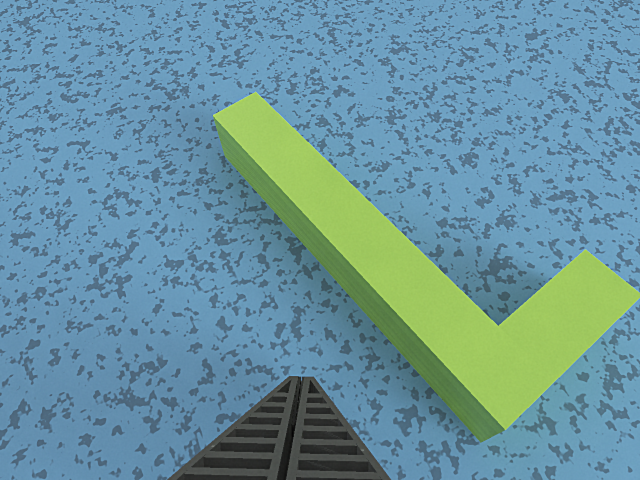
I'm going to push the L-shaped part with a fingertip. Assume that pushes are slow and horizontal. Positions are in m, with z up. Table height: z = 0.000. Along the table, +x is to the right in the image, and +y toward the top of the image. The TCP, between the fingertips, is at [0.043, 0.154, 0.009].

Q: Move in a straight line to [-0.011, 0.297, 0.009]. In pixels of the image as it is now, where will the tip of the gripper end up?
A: [189, 67]

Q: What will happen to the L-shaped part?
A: It slides along with almost no turn.
